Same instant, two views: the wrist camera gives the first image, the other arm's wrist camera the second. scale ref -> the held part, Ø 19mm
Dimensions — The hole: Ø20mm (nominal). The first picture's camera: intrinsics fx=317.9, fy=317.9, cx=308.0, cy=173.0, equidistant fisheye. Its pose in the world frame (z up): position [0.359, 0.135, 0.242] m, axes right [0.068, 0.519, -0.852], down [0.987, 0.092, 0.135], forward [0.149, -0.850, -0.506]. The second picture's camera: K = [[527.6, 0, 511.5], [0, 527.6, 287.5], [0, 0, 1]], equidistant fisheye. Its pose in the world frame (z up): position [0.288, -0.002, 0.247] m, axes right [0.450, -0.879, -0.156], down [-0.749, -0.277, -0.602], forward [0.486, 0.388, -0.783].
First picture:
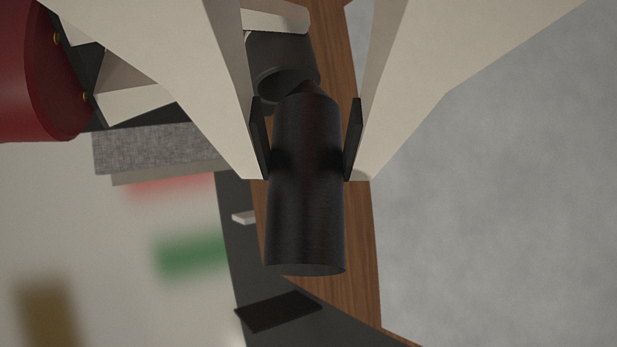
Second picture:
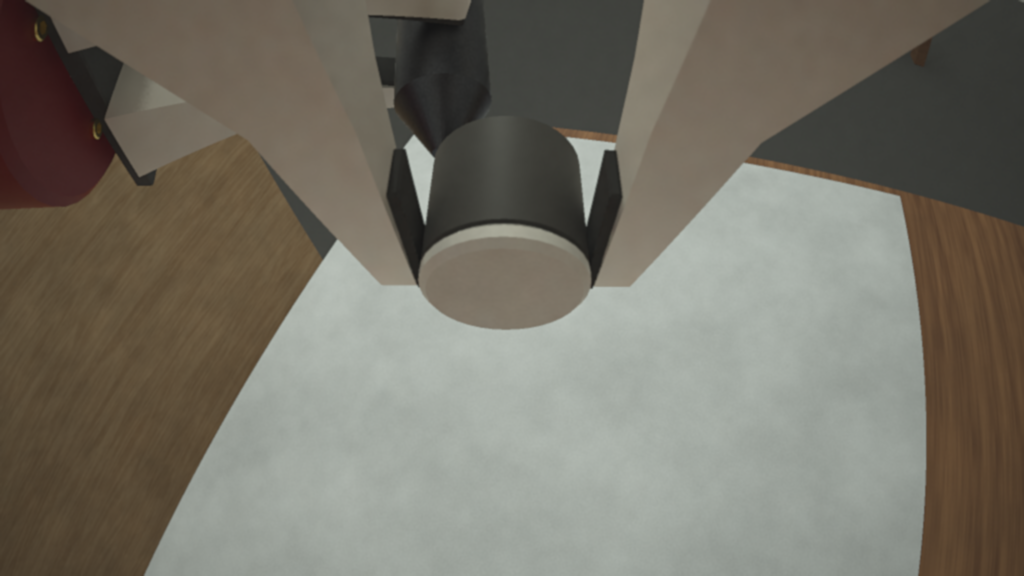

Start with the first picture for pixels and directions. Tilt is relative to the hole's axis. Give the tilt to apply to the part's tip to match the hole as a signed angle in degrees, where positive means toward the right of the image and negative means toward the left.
-11°
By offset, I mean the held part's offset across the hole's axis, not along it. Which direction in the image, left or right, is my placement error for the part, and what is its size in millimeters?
Right, 7 mm
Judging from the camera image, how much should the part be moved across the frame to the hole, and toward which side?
7 mm toward the left
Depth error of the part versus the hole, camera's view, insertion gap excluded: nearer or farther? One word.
nearer
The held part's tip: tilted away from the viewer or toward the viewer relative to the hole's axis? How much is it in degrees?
Away, 10 degrees
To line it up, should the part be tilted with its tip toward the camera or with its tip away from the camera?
Tilt it 10° with its tip toward the camera.
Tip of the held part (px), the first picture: (308, 84)
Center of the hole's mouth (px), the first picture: (286, 86)
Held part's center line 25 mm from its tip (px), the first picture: (306, 155)
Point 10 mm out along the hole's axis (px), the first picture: (290, 111)
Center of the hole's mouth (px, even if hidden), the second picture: (506, 169)
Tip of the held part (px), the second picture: (444, 153)
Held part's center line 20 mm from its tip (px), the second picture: (441, 71)
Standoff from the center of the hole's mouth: 7 mm
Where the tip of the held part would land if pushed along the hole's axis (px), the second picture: (440, 182)
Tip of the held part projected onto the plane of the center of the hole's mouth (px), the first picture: (303, 66)
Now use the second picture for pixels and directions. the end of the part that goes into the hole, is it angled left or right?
right
